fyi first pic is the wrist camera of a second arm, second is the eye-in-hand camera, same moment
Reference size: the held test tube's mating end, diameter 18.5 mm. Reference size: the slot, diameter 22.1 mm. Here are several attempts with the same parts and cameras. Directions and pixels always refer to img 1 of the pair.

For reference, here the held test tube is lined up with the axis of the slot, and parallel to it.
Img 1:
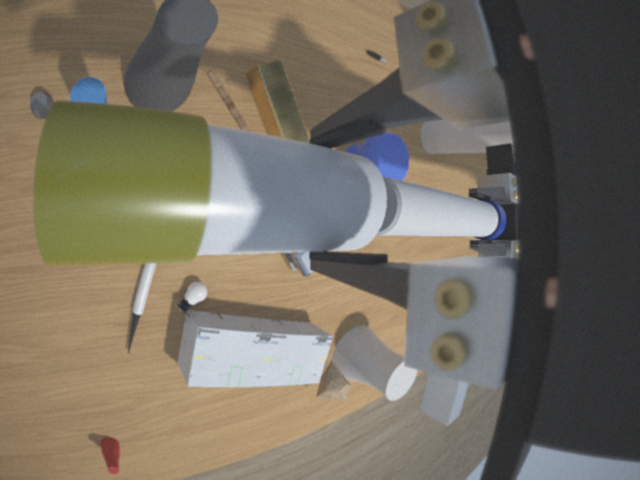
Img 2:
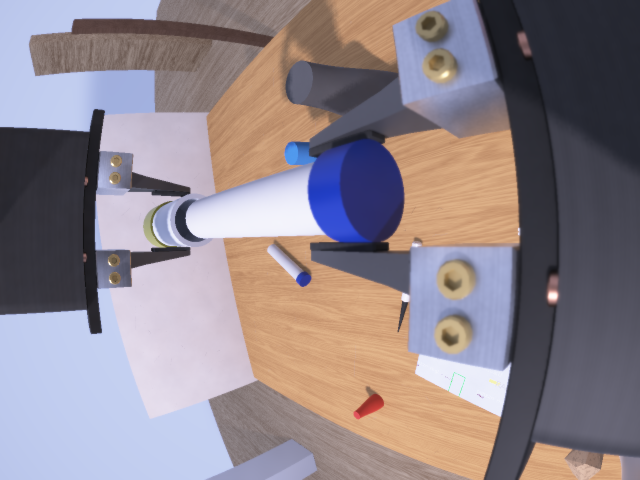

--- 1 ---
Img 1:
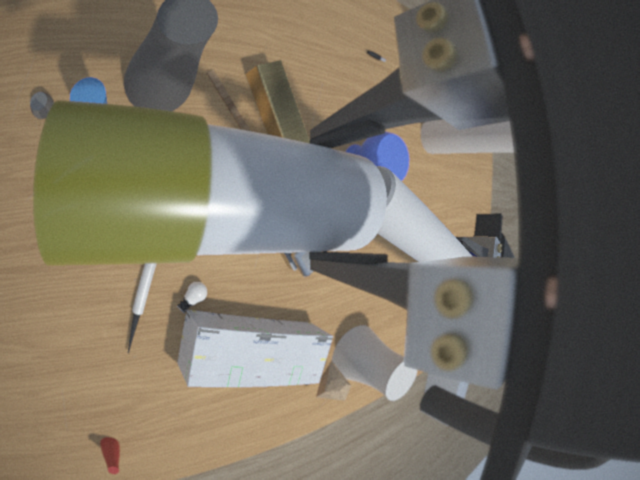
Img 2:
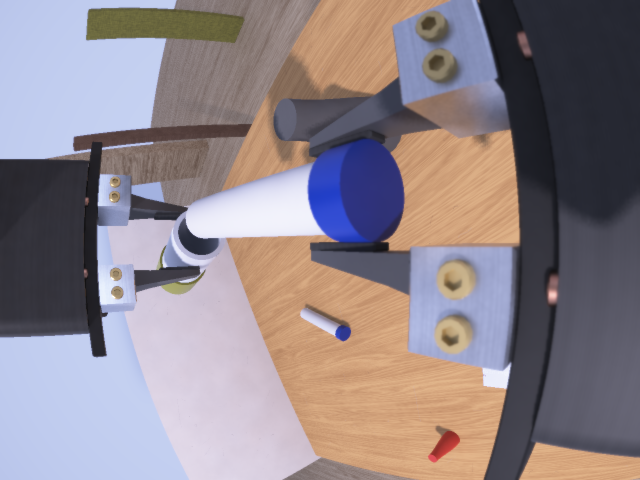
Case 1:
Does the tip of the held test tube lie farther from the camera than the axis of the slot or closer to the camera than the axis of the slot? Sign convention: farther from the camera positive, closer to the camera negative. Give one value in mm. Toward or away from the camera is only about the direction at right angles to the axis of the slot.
1.1

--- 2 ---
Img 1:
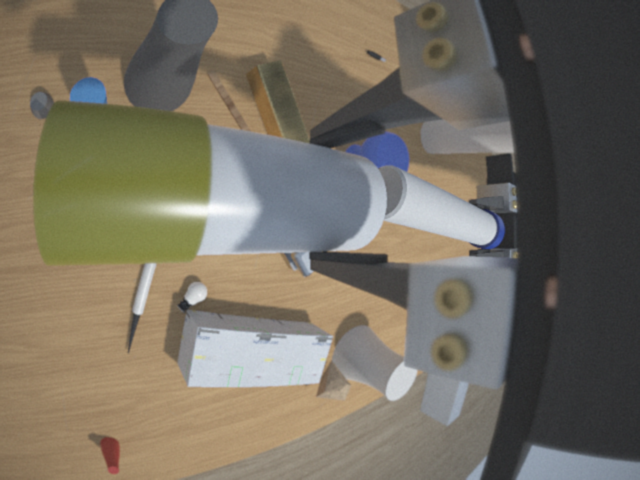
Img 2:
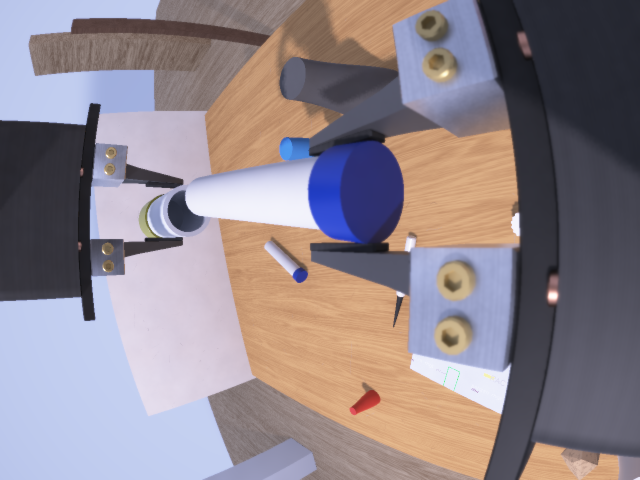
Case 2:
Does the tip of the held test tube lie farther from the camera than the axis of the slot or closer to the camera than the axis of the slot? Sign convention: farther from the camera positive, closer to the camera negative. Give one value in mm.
3.0

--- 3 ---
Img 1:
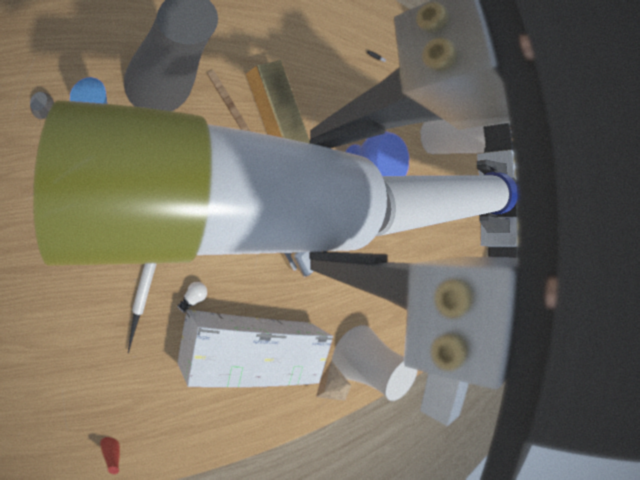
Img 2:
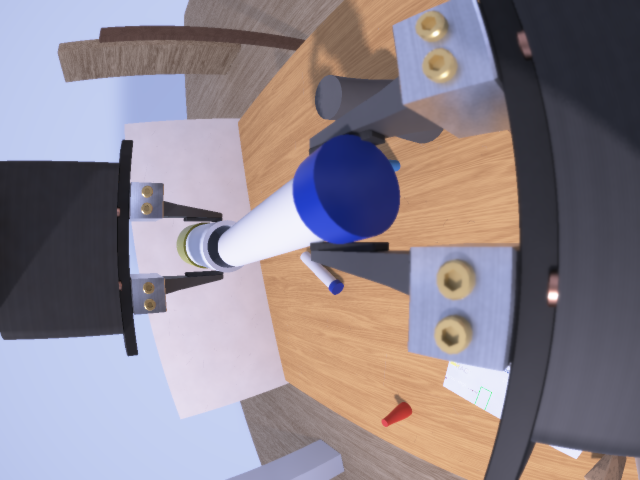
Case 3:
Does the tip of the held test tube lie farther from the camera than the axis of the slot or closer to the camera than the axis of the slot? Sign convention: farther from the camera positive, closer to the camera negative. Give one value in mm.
0.6

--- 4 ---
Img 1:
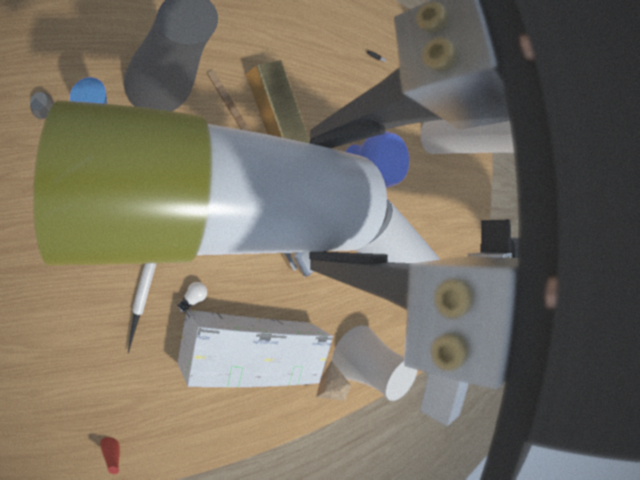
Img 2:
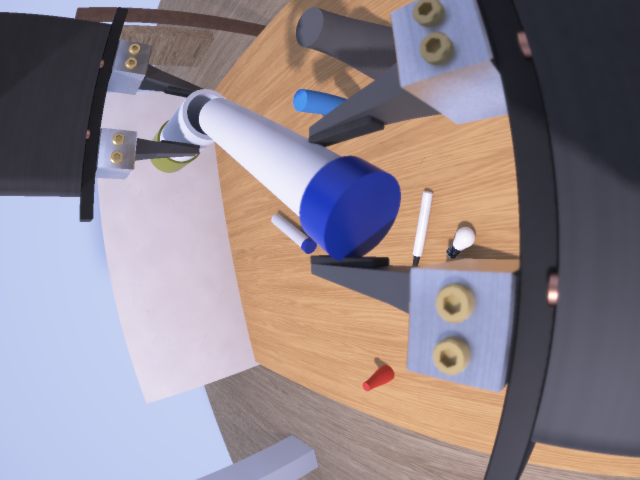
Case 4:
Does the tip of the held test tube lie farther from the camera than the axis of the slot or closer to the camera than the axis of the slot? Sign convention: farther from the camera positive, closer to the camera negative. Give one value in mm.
1.0

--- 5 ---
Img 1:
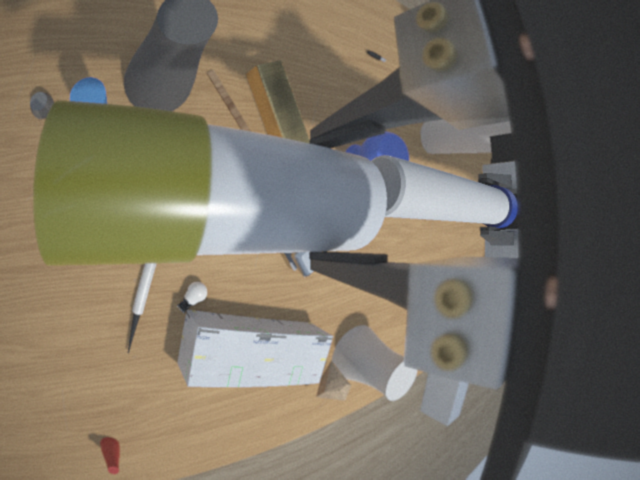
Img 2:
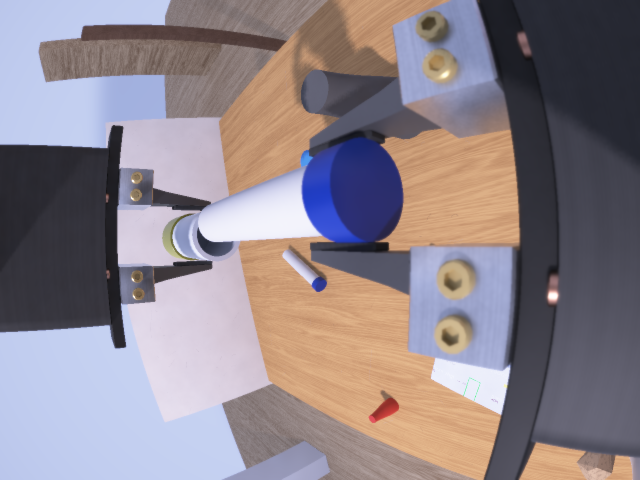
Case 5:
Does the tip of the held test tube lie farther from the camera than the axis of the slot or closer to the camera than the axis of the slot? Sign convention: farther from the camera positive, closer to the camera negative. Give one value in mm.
-2.7
